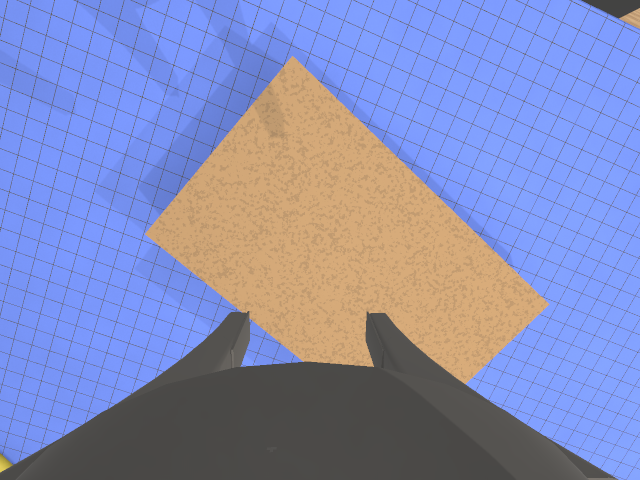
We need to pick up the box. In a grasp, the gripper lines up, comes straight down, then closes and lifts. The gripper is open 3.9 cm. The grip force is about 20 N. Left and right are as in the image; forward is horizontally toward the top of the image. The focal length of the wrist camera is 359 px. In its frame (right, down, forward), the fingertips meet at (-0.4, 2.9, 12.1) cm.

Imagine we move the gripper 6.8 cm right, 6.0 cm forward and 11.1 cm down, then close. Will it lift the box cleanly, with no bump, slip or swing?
No.

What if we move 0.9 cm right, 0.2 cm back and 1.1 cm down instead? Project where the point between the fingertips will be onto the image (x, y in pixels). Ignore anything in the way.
(333, 318)

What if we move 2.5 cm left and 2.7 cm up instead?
(212, 371)

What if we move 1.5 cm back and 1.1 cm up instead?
(309, 385)

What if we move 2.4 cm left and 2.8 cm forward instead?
(232, 246)

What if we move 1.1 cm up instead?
(308, 341)

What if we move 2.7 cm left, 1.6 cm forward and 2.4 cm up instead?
(202, 308)

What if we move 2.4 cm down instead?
(308, 301)

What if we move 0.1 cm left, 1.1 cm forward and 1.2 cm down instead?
(305, 284)
